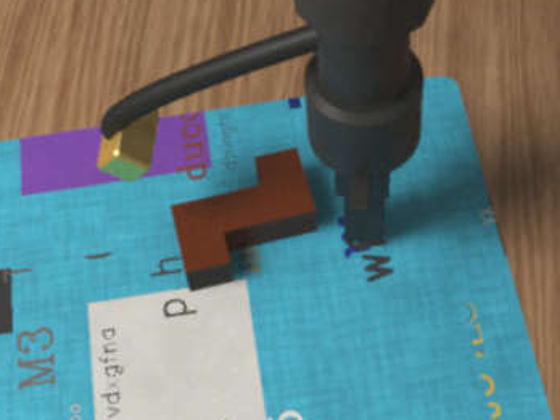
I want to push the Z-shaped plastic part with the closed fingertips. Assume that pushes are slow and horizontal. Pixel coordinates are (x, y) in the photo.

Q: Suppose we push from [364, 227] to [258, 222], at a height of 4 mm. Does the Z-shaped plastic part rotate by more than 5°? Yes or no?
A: No
